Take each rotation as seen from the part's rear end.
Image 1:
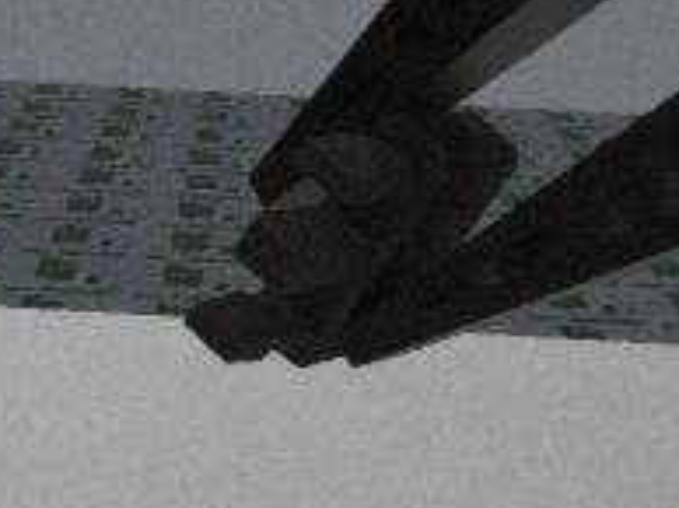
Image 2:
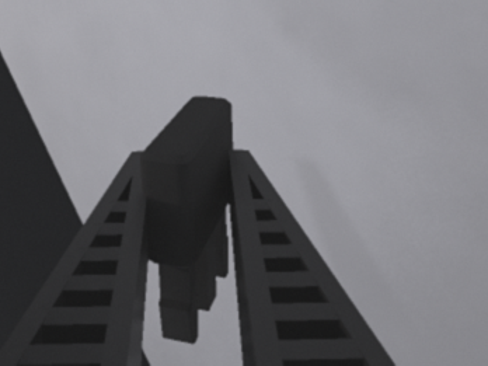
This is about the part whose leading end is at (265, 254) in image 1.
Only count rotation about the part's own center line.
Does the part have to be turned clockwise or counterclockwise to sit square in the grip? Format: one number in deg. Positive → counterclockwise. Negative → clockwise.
20
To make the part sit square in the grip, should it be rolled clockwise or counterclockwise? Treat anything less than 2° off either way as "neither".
counterclockwise
